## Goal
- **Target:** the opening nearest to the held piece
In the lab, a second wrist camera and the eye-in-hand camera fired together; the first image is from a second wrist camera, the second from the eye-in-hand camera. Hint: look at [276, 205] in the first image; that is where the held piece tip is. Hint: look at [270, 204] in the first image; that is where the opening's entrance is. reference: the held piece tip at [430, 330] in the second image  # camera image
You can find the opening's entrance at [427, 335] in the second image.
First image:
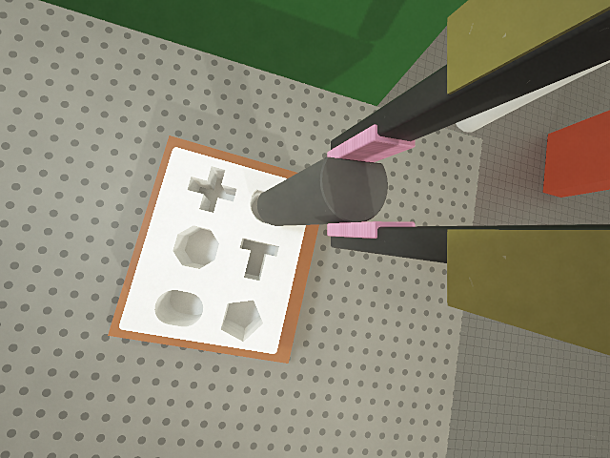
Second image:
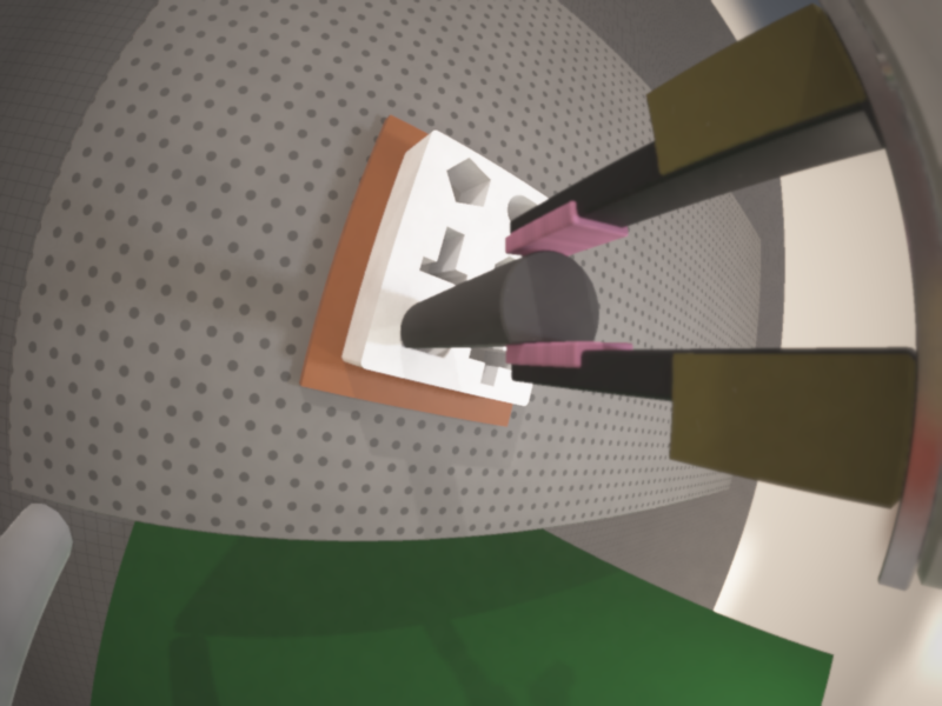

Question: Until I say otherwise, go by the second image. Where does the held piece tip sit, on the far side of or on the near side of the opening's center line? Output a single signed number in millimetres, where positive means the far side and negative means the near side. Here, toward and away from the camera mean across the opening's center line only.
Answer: -5.5
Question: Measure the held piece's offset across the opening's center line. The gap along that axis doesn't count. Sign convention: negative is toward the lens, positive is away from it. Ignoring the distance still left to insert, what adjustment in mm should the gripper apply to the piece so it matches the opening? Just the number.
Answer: 5.5
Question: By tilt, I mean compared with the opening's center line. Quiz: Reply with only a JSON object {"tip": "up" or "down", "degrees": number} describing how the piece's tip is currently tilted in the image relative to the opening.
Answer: {"tip": "down", "degrees": 4}
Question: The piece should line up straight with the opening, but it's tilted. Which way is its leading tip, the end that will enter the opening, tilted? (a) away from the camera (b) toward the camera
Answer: a
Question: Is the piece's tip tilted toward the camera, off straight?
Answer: No.
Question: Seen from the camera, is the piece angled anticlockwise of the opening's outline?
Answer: Yes
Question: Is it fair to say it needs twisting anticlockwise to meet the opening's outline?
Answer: No
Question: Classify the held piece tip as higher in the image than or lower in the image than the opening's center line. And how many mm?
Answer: higher, 3.3 mm
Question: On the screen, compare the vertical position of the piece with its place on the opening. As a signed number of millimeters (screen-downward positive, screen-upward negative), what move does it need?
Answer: +3.3 mm
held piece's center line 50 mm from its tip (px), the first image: [295, 200]
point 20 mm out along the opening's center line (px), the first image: [271, 200]
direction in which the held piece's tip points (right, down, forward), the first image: [-0.39, 0.00, 0.92]
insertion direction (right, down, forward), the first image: [-0.20, 0.07, 0.98]
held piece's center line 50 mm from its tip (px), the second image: [458, 325]
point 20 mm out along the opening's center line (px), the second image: [442, 336]
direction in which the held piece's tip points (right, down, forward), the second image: [-0.39, 0.00, 0.92]
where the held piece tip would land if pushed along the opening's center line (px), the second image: [420, 330]
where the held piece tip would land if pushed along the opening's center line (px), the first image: [275, 208]
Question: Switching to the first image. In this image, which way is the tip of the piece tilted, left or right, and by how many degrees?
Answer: Left, 12 degrees
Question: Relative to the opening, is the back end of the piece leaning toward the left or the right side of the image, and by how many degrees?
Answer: Toward the right side, 12 degrees
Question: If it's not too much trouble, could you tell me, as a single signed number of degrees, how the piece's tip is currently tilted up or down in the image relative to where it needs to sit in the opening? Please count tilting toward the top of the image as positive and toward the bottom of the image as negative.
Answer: +4°
